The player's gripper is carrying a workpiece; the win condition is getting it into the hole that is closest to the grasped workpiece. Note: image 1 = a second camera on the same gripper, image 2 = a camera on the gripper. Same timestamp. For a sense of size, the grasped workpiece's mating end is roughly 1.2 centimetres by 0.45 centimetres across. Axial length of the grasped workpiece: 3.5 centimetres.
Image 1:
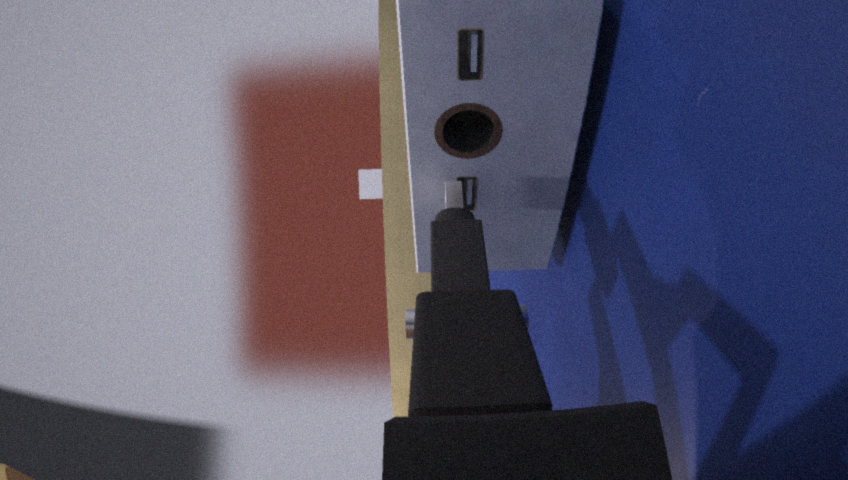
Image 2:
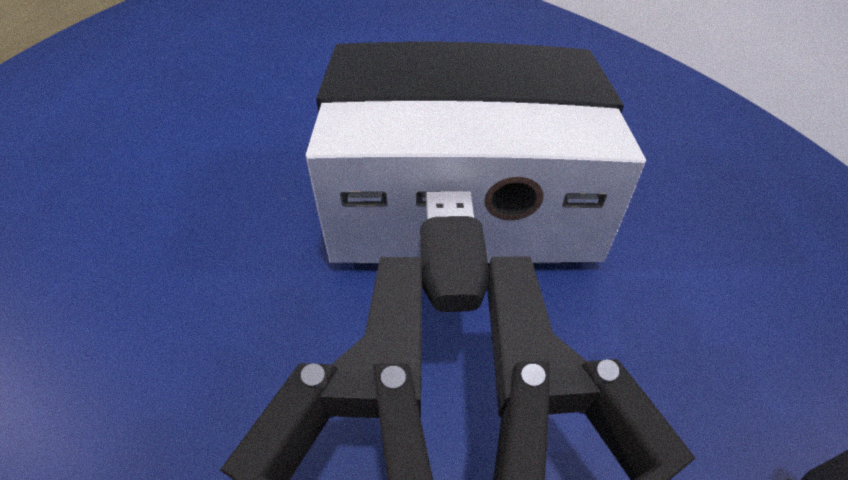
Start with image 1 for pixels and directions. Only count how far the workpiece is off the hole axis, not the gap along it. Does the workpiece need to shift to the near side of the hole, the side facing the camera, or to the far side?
far
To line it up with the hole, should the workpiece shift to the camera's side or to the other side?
the other side
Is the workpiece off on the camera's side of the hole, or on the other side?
the camera's side
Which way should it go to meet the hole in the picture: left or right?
Right
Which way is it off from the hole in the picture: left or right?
Left
